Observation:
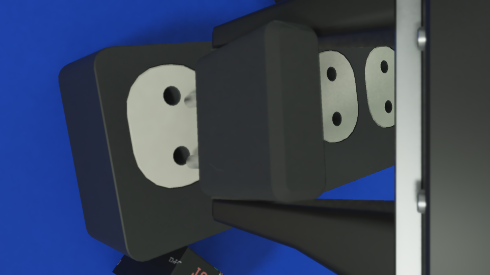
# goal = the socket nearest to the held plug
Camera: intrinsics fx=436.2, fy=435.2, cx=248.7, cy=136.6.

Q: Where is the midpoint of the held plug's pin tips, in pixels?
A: (190, 131)
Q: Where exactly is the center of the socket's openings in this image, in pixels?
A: (176, 125)
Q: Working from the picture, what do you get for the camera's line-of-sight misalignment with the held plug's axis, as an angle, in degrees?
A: 26°
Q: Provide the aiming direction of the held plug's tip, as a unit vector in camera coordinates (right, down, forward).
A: [-0.54, 0.08, 0.84]
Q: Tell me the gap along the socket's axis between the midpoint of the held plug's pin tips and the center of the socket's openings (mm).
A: 2.7 mm
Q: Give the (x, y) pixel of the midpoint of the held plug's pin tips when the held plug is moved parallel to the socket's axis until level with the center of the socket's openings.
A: (186, 131)
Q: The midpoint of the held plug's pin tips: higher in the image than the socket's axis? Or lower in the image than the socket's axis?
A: Lower
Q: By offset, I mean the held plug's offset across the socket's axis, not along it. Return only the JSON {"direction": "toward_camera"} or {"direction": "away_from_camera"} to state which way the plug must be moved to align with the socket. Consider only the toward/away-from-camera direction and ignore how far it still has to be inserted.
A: {"direction": "toward_camera"}
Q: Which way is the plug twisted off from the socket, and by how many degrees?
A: Clockwise, 10°
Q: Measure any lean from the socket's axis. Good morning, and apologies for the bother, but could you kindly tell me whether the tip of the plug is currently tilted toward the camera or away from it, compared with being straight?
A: Away
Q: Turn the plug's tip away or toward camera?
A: toward
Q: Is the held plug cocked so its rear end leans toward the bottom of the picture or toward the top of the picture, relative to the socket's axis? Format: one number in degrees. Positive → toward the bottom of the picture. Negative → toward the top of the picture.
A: -5
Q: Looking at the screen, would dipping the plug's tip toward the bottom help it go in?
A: No
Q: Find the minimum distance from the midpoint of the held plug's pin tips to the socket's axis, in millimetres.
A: 3.9 mm
